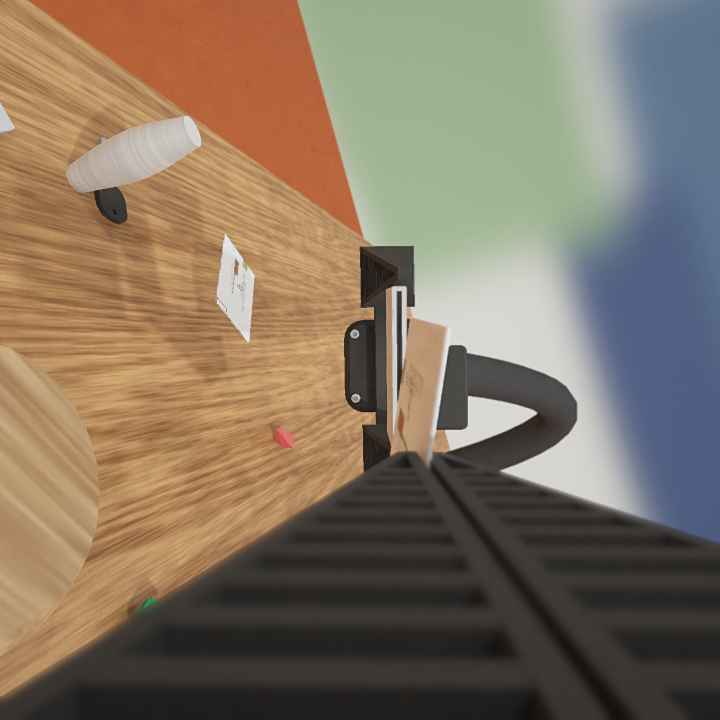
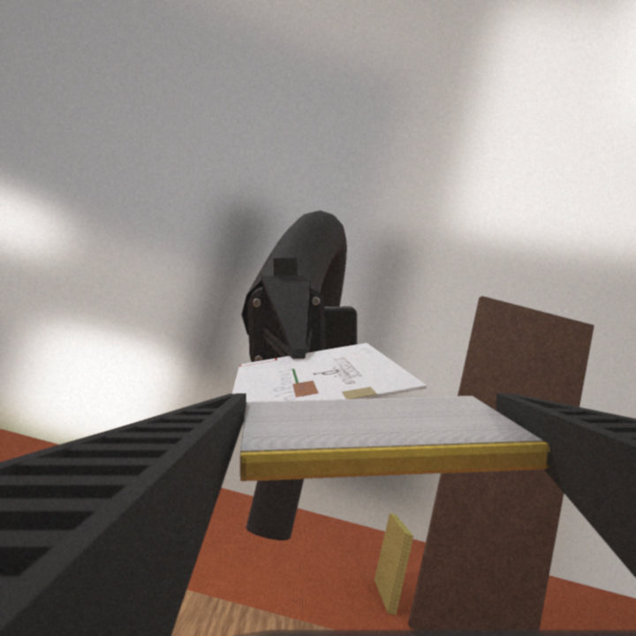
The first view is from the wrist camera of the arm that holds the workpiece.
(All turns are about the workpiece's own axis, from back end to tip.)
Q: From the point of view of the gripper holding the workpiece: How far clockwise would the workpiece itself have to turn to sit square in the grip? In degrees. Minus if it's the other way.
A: -7

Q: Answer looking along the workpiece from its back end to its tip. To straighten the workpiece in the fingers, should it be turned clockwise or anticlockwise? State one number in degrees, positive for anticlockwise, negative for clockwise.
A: 7

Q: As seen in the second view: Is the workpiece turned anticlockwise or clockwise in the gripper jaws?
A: Anticlockwise
